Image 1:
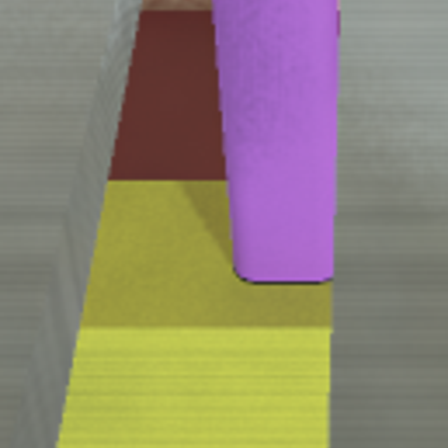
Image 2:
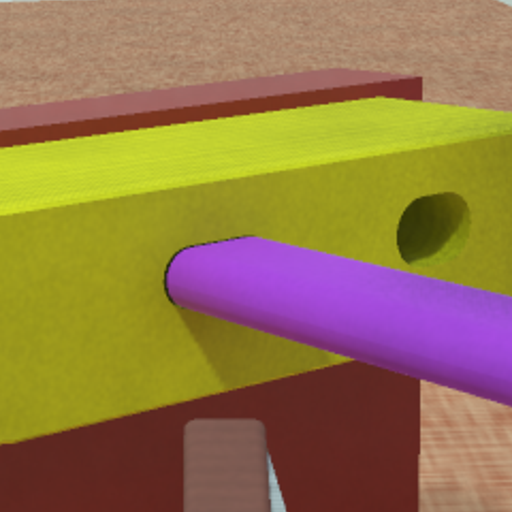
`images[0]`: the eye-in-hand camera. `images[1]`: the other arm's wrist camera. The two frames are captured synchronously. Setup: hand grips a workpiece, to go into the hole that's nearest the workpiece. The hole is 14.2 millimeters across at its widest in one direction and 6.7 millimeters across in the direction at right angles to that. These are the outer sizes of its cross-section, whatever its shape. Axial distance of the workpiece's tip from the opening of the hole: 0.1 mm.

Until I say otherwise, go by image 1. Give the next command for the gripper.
It's lined up and straight, so slide it straight in.

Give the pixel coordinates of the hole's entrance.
x=287, y=261

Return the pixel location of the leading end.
x=288, y=261

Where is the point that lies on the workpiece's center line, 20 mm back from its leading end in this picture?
x=282, y=153

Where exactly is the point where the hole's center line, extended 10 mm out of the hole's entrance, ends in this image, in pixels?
x=285, y=209

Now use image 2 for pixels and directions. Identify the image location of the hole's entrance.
x=218, y=272

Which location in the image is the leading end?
x=218, y=271

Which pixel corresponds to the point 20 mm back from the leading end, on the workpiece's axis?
x=341, y=304

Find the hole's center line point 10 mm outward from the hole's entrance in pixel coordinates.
x=277, y=287

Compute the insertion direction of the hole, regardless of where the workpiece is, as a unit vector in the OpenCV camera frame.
[-0.58, -0.25, 0.77]

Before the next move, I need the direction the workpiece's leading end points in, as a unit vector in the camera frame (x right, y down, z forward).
[-0.58, -0.25, 0.77]

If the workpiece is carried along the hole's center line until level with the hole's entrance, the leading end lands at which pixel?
x=217, y=271

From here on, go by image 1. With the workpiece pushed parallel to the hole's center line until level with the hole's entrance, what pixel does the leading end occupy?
x=288, y=262
